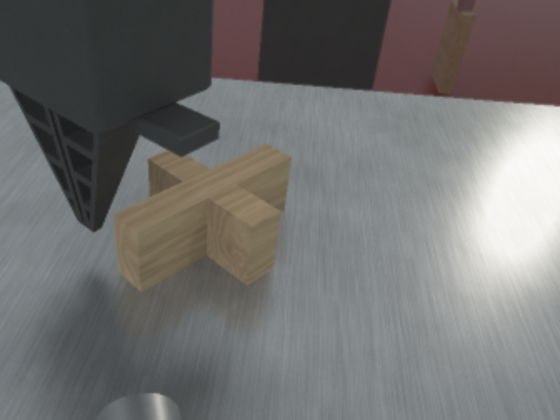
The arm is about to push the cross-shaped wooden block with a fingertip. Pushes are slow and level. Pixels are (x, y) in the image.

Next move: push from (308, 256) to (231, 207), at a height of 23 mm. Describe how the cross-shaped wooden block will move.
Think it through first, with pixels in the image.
In the image, it goes mostly left.
The center of mass is at (208, 211). Projected to the push's height, it's at (209, 193).
The push's line passes through the center of mass.
Pushing left, through the center of mass, slides it with almost no turn.
Answer: It slides along with almost no turn.
